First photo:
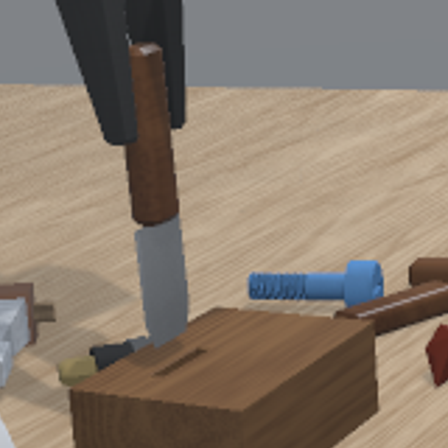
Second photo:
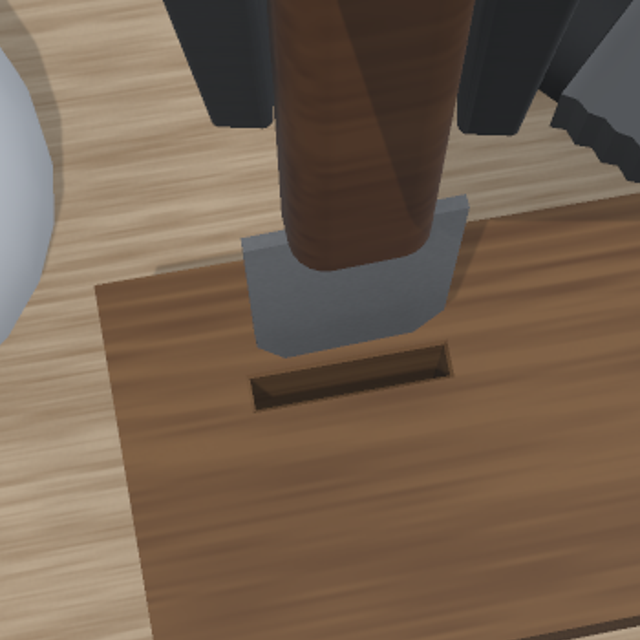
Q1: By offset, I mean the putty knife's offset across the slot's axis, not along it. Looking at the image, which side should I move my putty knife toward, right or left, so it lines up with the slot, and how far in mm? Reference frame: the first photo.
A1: Right, 2 mm
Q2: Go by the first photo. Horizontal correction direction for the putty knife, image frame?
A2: right
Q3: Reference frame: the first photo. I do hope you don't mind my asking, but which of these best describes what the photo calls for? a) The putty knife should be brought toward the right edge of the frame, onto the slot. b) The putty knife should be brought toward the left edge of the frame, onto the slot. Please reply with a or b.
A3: a
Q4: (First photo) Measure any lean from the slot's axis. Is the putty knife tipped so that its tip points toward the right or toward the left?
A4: Its tip points toward the right.
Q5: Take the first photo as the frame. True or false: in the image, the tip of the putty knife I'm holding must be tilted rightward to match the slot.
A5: False
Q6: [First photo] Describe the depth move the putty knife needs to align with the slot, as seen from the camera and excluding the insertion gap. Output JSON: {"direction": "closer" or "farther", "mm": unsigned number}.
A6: {"direction": "closer", "mm": 2}
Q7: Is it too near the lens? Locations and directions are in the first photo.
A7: No
